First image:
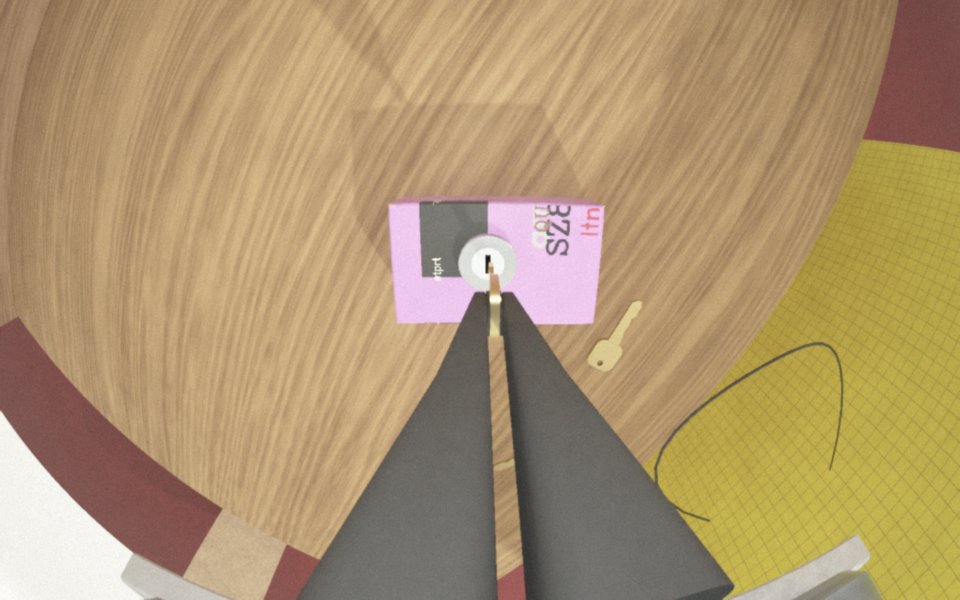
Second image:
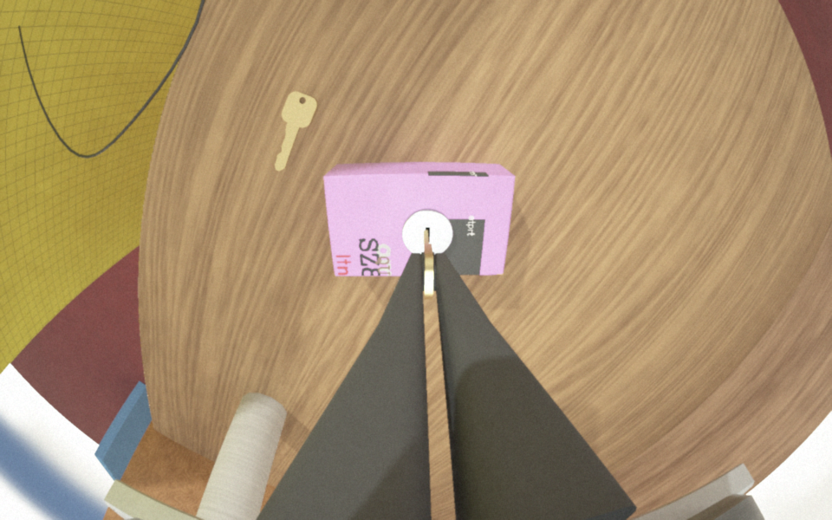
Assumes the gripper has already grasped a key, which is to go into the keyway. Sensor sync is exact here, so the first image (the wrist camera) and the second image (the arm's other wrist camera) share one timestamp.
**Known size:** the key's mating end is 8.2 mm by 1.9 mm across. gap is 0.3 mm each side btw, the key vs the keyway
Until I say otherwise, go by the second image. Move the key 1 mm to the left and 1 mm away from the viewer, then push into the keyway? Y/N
No. That move goes the wrong way. Swing the key's rear end 4 degrees away from the viewer, pivoting on its tip. Move the key 1 mm to the right and 1 mm away from the viewer. Then push it straight in.
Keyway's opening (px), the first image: (487, 264)
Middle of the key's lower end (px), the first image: (490, 266)
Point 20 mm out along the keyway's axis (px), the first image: (488, 278)
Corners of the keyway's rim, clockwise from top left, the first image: (485, 254), (490, 254), (490, 273), (485, 273)
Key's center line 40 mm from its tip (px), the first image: (494, 306)
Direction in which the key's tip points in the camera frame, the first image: [0.00, -0.41, 0.91]
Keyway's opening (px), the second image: (427, 234)
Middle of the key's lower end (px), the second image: (425, 235)
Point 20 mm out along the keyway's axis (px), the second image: (429, 252)
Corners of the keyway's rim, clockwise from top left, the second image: (425, 226), (430, 226), (429, 242), (425, 242)
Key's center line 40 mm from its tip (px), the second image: (428, 271)
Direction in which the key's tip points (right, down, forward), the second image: [0.00, -0.41, 0.91]
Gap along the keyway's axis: 2 mm
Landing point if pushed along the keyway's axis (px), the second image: (425, 234)
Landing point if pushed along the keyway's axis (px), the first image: (490, 265)
